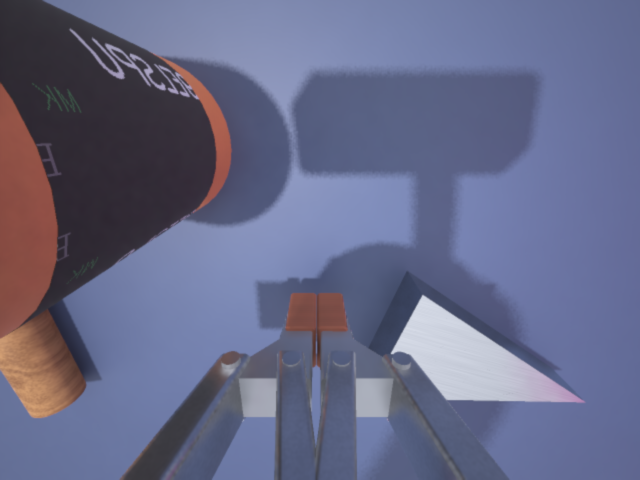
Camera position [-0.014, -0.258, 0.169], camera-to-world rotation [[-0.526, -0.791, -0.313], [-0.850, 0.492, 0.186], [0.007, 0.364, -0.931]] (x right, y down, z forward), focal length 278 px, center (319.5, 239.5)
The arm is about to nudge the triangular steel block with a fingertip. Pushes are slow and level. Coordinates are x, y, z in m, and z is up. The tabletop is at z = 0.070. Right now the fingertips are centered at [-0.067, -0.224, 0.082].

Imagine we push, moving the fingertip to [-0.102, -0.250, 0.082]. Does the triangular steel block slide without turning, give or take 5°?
Yes
